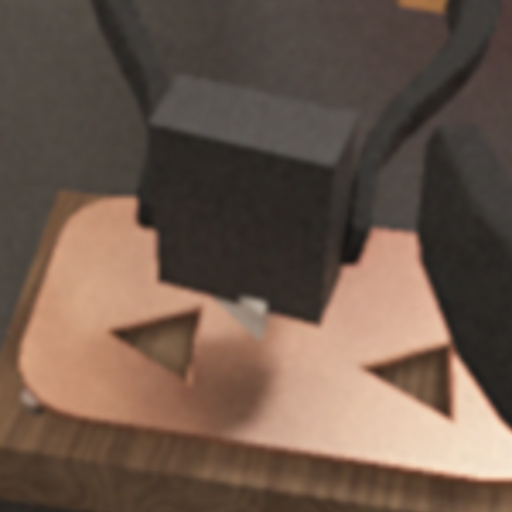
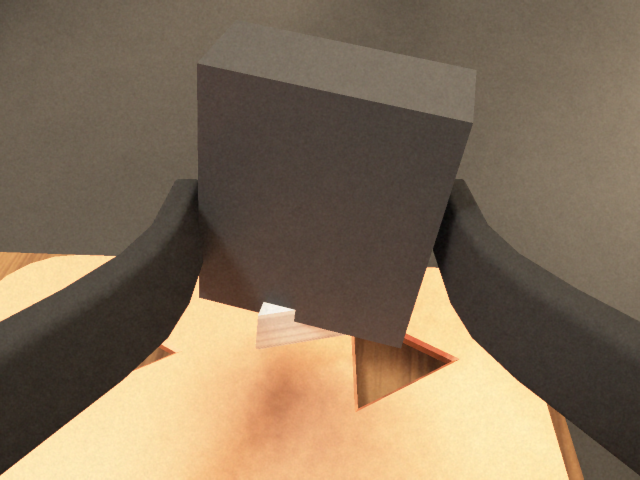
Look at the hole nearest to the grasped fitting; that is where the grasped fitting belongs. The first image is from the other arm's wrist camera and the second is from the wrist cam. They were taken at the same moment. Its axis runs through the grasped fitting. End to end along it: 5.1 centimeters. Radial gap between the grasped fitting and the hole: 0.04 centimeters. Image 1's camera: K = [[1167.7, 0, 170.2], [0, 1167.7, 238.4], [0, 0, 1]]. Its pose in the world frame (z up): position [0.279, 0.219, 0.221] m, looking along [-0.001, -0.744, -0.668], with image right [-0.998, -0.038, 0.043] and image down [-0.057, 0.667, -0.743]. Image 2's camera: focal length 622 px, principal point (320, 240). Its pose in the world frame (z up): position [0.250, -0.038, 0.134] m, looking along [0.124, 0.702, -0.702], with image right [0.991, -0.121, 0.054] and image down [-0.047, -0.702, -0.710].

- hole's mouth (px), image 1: (164, 337)
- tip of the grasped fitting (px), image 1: (249, 299)
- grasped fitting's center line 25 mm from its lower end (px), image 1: (251, 217)
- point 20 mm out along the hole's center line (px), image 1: (168, 274)
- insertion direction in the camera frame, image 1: [-0.04, 0.74, 0.67]
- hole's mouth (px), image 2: (388, 356)
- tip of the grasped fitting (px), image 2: (305, 315)
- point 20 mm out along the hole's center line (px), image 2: (402, 295)
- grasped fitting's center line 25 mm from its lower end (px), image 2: (321, 213)
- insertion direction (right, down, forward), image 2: [-0.05, 0.71, 0.70]
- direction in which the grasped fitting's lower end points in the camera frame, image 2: [-0.12, 0.75, 0.65]
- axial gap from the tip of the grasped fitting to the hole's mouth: 14.7 mm
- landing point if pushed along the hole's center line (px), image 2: (302, 359)
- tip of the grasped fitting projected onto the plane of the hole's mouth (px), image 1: (243, 344)

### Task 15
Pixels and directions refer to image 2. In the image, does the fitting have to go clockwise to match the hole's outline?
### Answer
No.

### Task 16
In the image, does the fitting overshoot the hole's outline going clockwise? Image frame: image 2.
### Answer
Yes.

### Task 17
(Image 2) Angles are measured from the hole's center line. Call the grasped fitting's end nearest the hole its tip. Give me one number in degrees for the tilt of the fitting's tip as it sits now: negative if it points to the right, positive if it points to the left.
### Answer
+3°

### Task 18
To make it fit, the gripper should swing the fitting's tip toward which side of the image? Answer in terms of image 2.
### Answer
Right

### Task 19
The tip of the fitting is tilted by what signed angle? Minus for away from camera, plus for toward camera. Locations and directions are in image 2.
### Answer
+4°

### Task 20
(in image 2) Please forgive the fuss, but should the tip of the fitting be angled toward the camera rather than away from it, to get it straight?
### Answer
No

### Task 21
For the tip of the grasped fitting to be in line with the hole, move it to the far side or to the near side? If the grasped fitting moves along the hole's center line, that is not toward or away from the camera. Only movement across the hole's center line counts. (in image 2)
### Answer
far side
